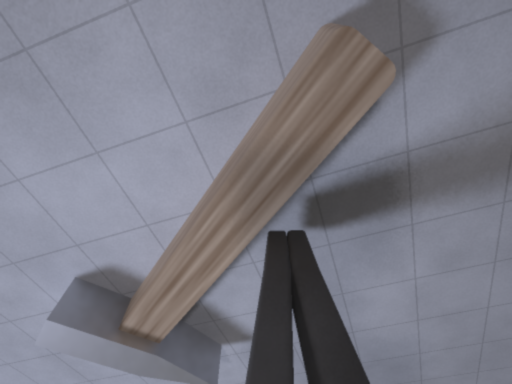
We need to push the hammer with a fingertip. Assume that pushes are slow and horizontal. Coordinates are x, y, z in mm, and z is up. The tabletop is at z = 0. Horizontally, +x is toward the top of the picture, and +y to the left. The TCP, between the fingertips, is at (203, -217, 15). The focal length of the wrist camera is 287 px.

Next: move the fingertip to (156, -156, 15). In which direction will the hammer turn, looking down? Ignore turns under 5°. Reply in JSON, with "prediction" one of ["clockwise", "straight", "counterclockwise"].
{"prediction": "counterclockwise"}

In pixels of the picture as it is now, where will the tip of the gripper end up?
(149, 321)
